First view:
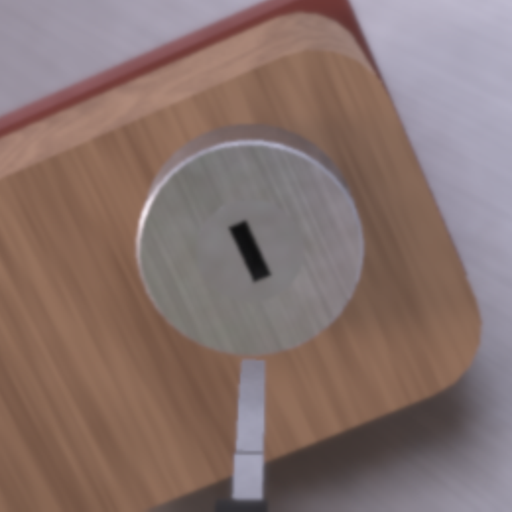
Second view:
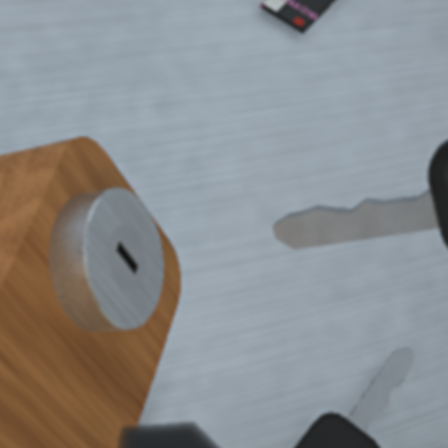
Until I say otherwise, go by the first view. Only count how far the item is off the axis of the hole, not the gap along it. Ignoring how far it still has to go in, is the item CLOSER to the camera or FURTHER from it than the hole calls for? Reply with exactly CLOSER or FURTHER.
CLOSER
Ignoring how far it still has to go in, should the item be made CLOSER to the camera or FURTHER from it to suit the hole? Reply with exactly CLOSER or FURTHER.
FURTHER
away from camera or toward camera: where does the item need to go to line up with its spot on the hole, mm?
away from camera, 1 mm
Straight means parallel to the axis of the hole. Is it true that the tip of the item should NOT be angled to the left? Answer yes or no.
no
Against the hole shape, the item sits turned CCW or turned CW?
CW
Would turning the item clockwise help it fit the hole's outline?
No.
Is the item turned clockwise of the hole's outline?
Yes.
